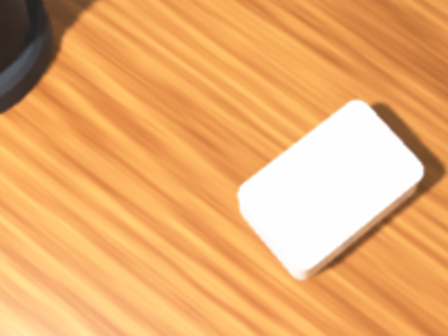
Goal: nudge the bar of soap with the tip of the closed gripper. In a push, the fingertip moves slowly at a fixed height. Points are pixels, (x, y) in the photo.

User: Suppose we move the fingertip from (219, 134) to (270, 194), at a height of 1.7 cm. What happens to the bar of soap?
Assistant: It slides, and turns counterclockwise by about 25° (seen from above).
